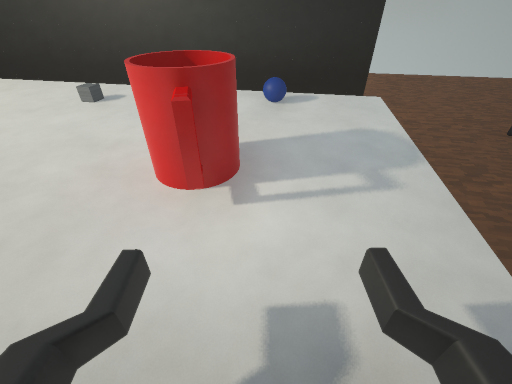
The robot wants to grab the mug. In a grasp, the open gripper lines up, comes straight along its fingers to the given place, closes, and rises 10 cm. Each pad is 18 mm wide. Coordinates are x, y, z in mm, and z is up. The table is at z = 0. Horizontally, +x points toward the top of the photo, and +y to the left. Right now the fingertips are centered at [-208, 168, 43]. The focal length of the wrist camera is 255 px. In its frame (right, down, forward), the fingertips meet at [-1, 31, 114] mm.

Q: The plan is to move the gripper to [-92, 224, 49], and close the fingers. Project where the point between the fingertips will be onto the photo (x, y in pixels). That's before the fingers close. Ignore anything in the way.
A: [185, 139]

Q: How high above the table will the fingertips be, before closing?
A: 49 mm

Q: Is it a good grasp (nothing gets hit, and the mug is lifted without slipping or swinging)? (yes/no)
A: yes

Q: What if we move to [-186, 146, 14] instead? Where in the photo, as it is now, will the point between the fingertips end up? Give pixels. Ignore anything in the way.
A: [292, 262]

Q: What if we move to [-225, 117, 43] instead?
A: [385, 296]

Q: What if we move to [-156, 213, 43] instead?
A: [182, 192]
